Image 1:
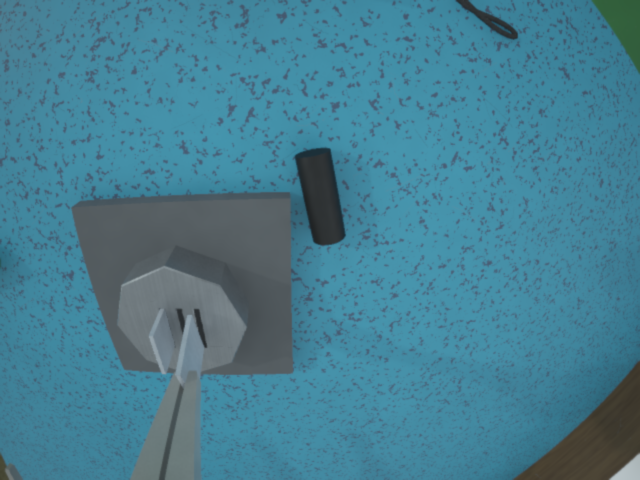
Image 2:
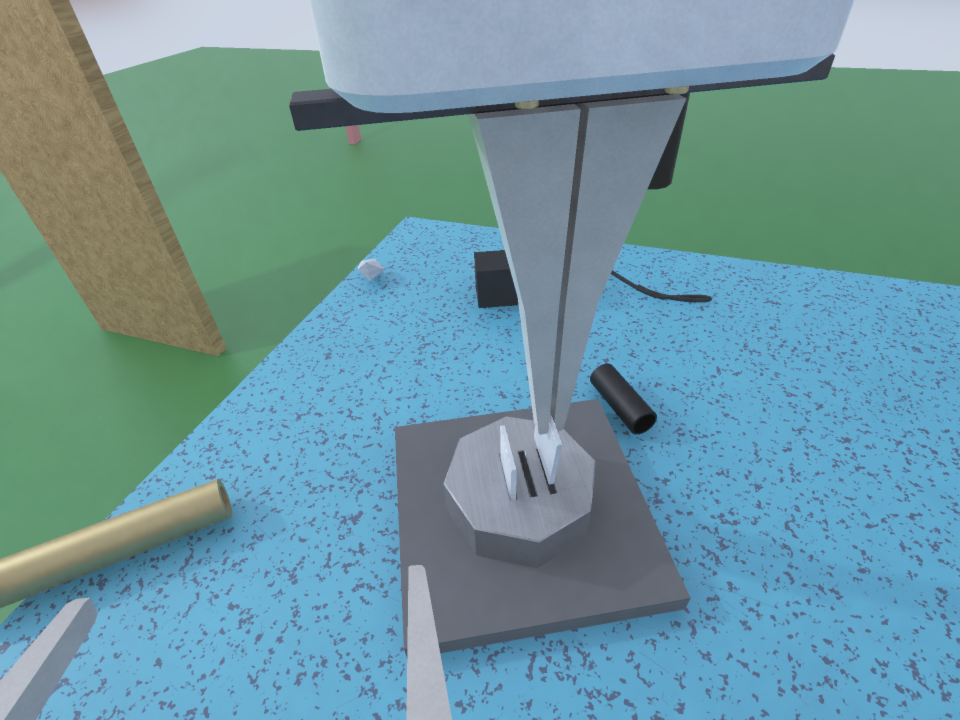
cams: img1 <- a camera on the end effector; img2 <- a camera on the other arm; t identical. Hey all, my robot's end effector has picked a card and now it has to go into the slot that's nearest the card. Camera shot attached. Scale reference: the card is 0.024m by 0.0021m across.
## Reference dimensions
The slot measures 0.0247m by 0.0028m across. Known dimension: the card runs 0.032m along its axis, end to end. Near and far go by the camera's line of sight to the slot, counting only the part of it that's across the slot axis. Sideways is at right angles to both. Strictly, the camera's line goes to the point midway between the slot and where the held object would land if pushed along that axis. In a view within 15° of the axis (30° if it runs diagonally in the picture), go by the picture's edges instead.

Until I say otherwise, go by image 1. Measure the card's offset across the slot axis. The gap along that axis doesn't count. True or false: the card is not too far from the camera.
True
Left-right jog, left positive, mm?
-2 mm
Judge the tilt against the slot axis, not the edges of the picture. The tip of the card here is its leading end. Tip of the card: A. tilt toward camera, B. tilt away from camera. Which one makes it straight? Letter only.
B
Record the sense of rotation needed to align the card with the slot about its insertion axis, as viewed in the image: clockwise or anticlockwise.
clockwise
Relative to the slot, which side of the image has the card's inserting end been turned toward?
Left
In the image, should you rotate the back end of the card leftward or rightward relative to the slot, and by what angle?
Leftward, 3.7°
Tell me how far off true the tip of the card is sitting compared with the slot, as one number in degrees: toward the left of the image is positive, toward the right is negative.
3.7°
